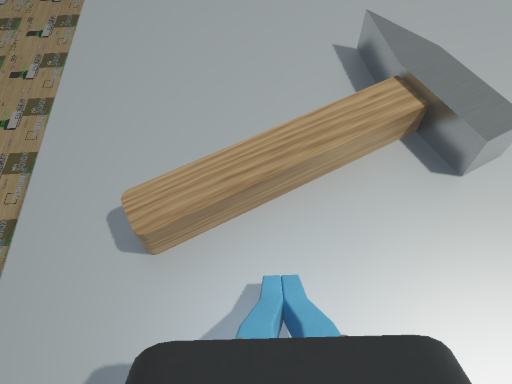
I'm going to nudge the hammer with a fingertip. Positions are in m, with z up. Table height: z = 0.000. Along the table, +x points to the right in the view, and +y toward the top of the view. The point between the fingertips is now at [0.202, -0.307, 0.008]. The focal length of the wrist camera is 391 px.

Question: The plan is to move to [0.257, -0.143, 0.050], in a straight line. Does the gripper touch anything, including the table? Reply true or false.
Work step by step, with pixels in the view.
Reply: Path of the gripper's tip: [280, 287] to [364, 1]
Height above the table: 0.008 m to 0.050 m
After 0.069 m, a finger hits the hammer at [302, 162].
Answer: true
